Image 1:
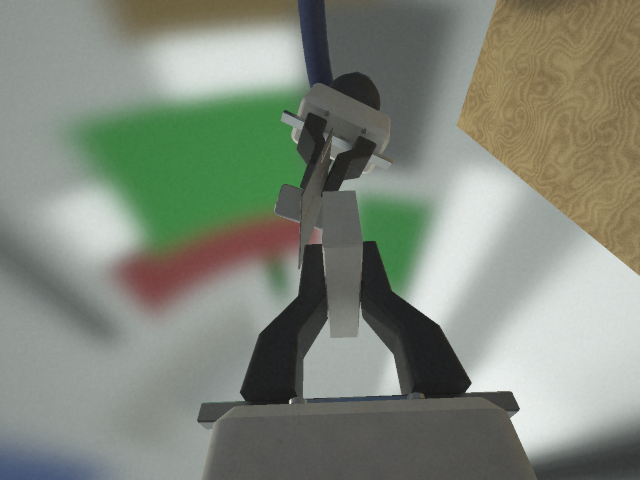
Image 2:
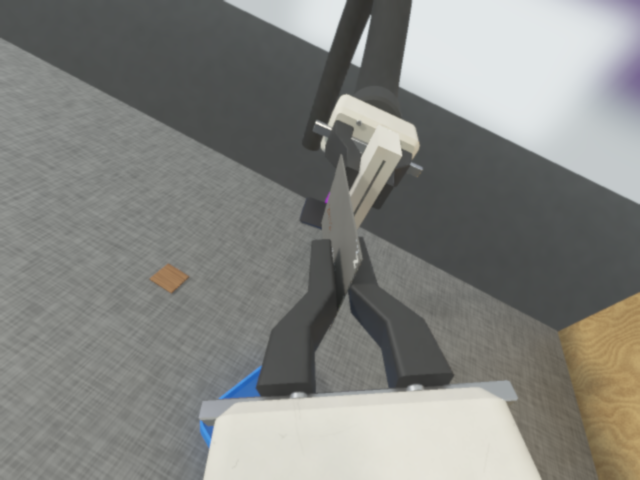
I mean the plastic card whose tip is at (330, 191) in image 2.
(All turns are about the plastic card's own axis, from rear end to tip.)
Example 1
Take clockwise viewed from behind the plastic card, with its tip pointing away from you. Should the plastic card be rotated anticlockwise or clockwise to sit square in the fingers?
Anticlockwise
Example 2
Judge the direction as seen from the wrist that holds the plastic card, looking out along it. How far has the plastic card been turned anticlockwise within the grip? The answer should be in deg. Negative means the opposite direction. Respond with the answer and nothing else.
-16.1
